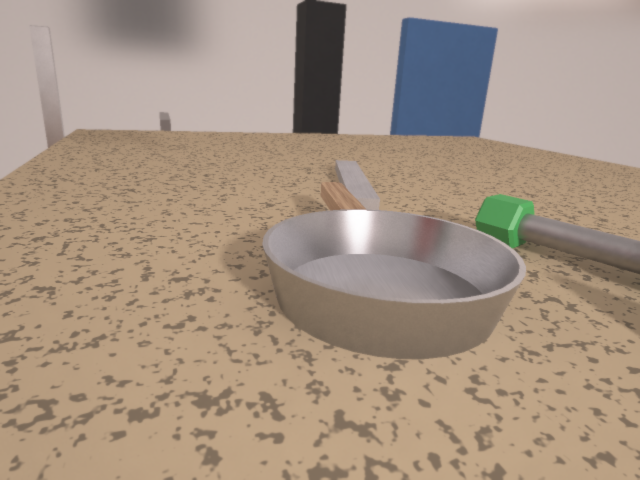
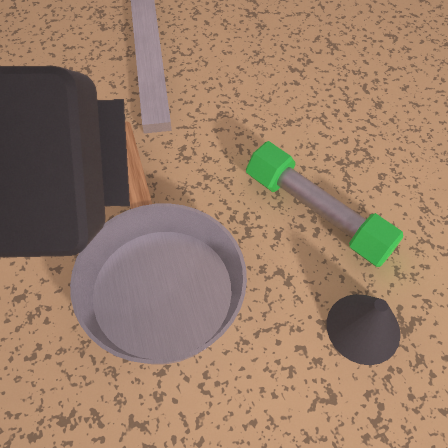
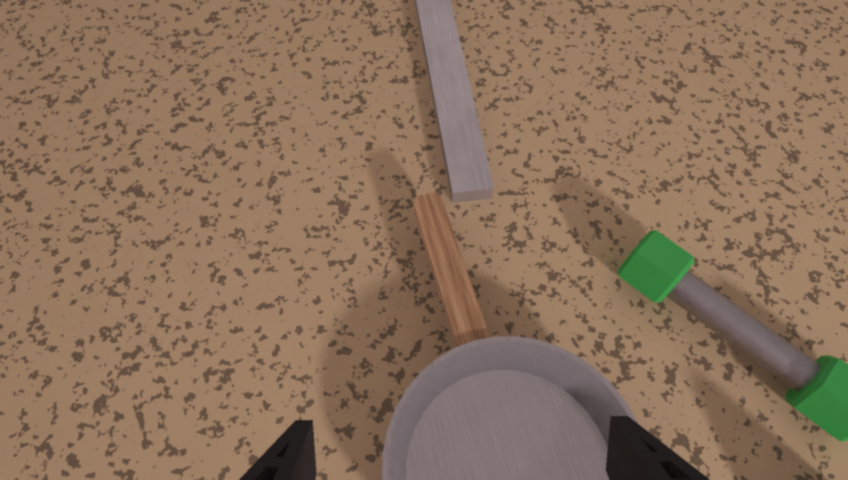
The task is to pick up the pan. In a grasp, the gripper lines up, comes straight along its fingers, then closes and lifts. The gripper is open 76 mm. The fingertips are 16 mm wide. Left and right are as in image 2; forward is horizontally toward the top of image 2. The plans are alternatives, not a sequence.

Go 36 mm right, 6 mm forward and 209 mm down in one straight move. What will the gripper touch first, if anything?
Nothing

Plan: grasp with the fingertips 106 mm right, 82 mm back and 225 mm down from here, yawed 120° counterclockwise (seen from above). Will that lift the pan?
No
